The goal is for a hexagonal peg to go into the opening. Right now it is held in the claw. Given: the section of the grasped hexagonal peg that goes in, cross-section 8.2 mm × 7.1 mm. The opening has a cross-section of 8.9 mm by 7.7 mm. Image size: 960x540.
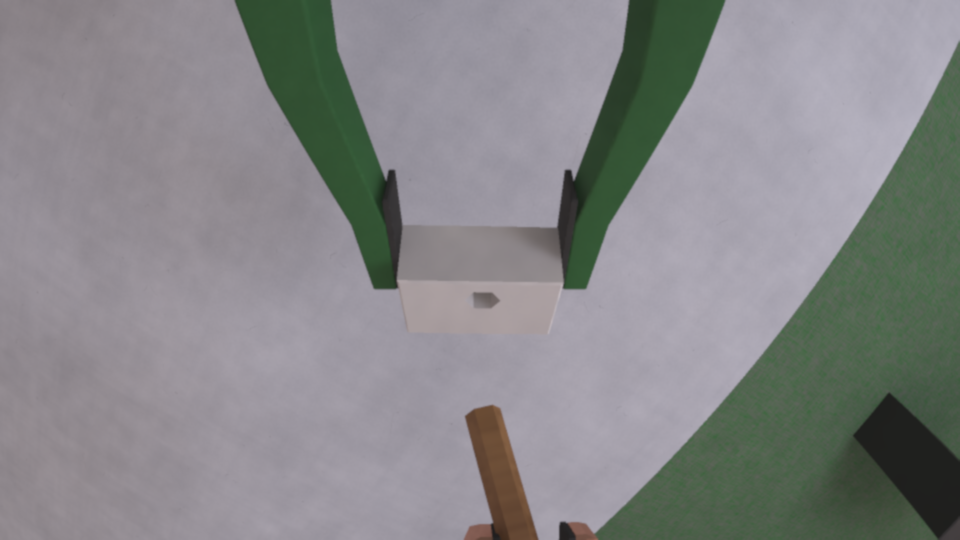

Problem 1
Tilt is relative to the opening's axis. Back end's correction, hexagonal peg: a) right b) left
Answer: b
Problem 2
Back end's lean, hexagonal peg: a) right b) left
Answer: a
